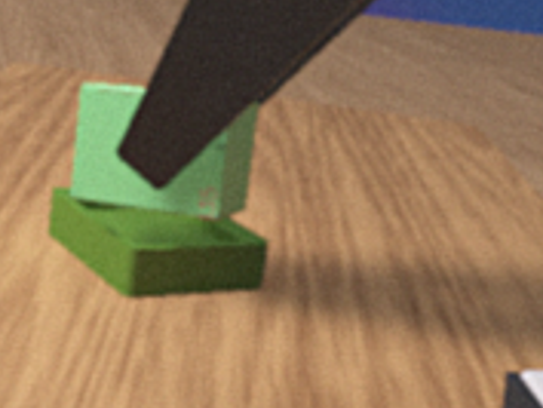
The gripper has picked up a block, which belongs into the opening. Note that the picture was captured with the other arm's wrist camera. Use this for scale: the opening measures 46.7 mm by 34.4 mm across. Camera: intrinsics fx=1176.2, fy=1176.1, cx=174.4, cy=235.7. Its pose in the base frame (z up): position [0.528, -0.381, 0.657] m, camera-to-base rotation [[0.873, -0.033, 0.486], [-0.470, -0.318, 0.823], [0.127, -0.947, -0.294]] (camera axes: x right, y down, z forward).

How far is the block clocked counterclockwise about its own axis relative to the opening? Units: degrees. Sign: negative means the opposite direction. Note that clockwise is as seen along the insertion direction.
42

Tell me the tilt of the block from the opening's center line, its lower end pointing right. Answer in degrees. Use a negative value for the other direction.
1

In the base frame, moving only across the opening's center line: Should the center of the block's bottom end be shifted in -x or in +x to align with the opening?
+x

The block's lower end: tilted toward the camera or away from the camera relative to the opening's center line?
toward

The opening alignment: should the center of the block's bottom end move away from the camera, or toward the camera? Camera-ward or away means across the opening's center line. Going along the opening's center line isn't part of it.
away

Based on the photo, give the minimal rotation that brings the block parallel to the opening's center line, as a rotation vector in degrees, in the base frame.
[8, -3, 0]

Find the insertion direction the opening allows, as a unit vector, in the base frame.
[0.00, 0.00, -1.00]

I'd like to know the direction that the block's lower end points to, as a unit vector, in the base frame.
[-0.06, -0.14, -0.99]

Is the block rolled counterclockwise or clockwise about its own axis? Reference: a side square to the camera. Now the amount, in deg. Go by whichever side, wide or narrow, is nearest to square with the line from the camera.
clockwise, 19°

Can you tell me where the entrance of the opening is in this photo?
[157, 214]

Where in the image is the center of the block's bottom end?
[160, 205]

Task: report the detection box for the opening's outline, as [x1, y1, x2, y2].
[69, 190, 250, 243]

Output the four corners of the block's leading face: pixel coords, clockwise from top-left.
[73, 198], [111, 192], [242, 211], [215, 220]

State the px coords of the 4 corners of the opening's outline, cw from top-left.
[69, 191], [171, 190], [250, 238], [140, 243]

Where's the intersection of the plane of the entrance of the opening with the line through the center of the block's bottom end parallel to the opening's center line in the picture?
[156, 234]
